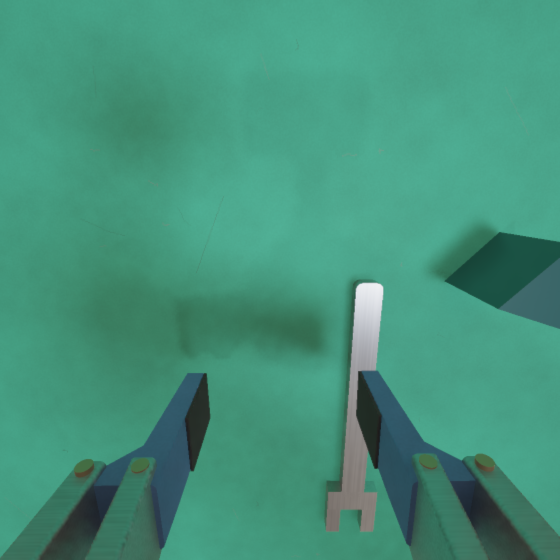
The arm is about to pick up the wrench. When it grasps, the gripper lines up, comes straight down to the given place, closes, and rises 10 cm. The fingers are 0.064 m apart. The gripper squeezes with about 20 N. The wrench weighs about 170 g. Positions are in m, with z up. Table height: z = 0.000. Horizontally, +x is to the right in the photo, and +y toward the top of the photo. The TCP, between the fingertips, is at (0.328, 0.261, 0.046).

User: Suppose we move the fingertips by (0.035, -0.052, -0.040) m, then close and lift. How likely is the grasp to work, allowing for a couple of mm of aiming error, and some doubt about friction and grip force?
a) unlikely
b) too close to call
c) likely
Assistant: b

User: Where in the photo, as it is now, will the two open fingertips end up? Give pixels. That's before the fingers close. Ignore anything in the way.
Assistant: (287, 431) and (395, 430)

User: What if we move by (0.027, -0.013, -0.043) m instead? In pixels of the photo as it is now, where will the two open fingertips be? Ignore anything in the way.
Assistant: (273, 370) and (385, 368)

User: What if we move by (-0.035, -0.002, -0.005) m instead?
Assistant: (133, 393) and (275, 391)
